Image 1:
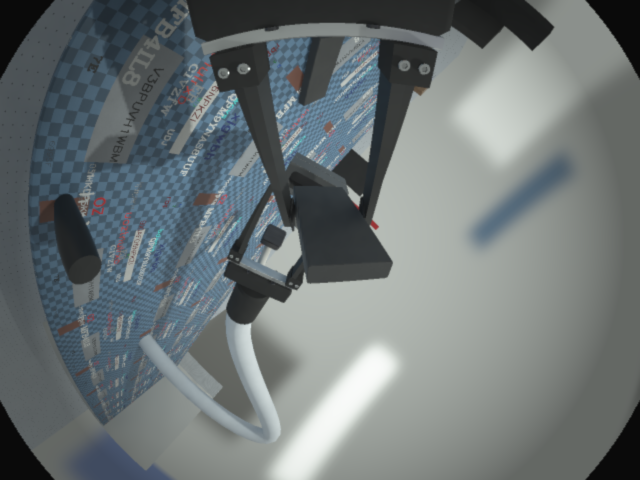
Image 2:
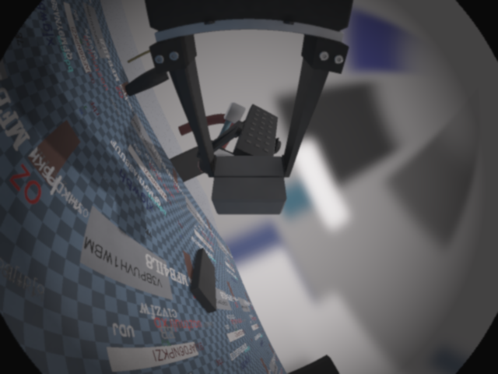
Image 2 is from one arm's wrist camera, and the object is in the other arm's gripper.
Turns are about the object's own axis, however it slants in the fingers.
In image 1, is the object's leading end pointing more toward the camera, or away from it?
away
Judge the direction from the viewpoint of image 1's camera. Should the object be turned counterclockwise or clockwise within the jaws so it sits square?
counterclockwise
